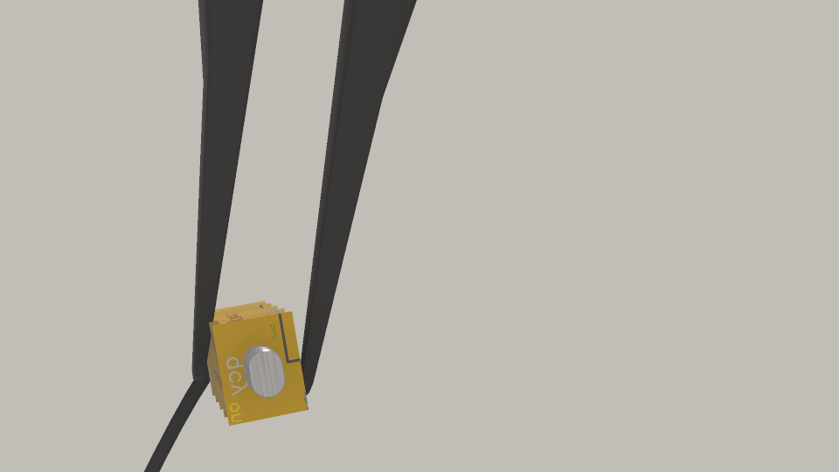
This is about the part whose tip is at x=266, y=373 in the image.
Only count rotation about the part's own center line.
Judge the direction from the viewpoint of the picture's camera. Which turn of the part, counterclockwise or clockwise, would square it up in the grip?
Clockwise

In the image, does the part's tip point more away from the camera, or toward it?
Toward

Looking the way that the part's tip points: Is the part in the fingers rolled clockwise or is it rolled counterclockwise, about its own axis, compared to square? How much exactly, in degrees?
Clockwise, 19°

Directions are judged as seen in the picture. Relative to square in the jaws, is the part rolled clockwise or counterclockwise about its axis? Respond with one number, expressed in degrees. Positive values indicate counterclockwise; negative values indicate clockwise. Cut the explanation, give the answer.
19
